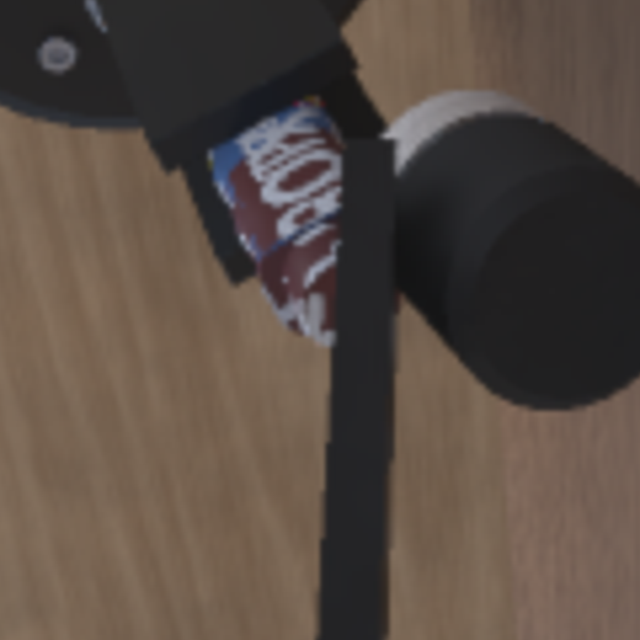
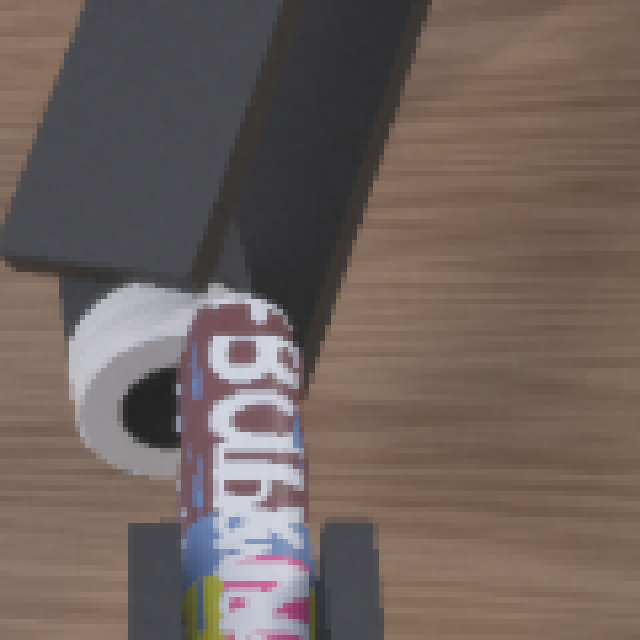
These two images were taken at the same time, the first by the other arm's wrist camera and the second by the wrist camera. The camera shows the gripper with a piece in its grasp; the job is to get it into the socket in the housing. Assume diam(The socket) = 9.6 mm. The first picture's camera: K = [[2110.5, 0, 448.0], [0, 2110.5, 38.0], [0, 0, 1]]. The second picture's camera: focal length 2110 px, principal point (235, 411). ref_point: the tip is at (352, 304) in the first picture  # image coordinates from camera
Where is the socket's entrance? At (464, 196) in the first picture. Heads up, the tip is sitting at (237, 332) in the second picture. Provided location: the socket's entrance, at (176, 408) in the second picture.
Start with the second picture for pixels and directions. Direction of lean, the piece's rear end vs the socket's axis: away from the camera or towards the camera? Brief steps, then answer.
If it were straight, the piece would be seen about 42° from end-on
It's seen about 46° from end-on
Its rear end leans 46 - 42 = 4° away from the camera, so its tip points towards the camera
Answer: away
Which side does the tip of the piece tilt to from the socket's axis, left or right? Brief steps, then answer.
Tip at (237, 332)
20 mm back along its center line: (244, 529)
If it were straight, that would be at (277, 512)
The difference has a component of 35.6 px left
At about 13.83 px/mm, that's 35.6 / 13.83 = 2.6 mm
Its rear end leans asin(2.6 / 20) = 7° that way, so its tip points right
Answer: right
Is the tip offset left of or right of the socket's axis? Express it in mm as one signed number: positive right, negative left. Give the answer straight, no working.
+6.1
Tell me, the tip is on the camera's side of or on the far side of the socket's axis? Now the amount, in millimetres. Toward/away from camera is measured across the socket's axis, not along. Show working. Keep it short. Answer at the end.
The second picture: tip at (237, 332), socket at (176, 408)
The first picture: tip at (352, 304), socket at (464, 196)
Let g be the gap along the axis, d the offset away from the second picture's camera, and s the offset to the right in the second picture
s ≈ 6.1 mm
In the second picture it looks -5.0 mm out along the axis: 0.69 g + 0.73 d - 0.02 s = -5.0
In the first picture it looks 12.0 mm across the axis (down is positive): -0.89 d + 0.46 s = 12.0
Solving: g = 3.9 mm, d = -10.3 mm
Answer: 10.3 mm to the camera's side
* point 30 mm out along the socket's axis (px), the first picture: (363, 104)
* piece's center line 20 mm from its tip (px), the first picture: (298, 198)
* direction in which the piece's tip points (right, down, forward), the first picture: [0.27, 0.34, -0.90]
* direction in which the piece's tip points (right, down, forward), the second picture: [-0.02, -0.74, 0.67]
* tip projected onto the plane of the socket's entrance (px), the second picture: (230, 301)
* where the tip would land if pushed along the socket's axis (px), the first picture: (364, 320)
